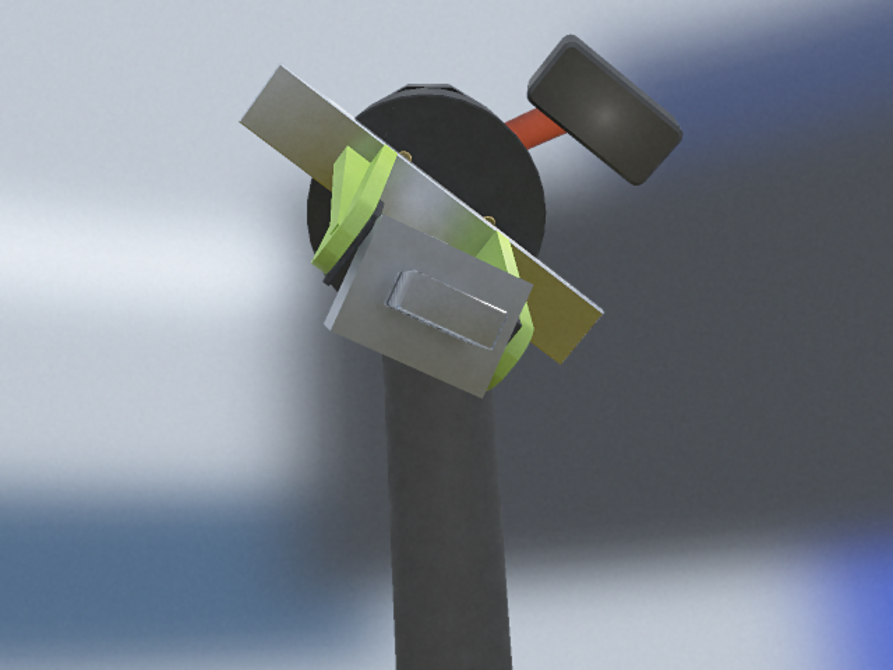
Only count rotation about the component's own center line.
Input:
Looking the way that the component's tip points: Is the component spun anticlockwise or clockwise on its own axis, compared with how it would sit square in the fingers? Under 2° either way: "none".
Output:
clockwise
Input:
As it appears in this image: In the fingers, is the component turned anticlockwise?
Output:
yes
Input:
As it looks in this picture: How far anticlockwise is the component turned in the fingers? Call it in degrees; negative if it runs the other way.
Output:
12
